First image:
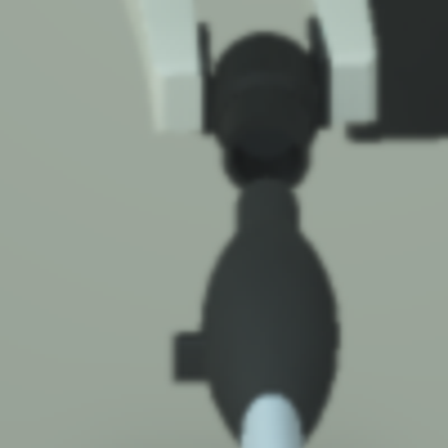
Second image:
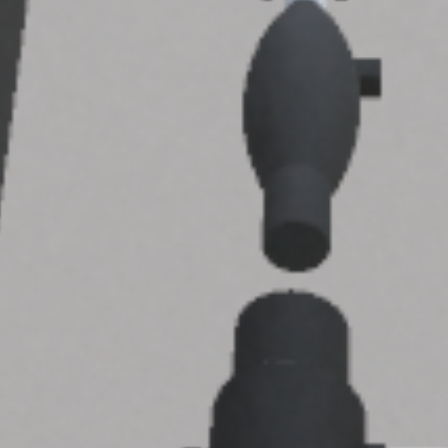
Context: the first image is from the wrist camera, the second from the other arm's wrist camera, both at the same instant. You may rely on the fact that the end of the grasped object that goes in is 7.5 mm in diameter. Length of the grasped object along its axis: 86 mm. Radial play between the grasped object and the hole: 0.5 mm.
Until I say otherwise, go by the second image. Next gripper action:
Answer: It's lined up and straight, so slide it straight in.
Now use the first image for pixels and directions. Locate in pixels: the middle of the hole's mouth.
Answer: x=266, y=157
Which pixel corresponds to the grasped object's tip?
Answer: x=267, y=205
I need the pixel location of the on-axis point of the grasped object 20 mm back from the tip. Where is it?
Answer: x=269, y=303
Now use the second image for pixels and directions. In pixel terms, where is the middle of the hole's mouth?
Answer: x=292, y=332
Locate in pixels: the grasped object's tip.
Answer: x=295, y=247
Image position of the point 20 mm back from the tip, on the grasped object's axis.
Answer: x=300, y=123
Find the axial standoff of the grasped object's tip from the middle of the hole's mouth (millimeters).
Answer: 11.5
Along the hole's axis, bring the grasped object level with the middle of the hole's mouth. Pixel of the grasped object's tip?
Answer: x=292, y=332
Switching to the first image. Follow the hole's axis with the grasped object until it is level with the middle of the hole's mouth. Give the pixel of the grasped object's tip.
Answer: x=266, y=157
